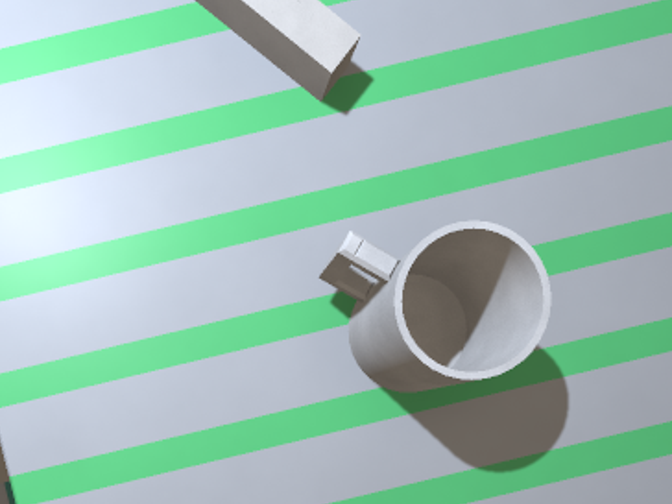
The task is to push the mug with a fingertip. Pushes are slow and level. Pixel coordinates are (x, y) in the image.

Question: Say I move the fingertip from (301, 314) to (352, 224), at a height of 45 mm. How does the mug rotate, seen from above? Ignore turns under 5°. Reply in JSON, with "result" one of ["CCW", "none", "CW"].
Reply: {"result": "CW"}
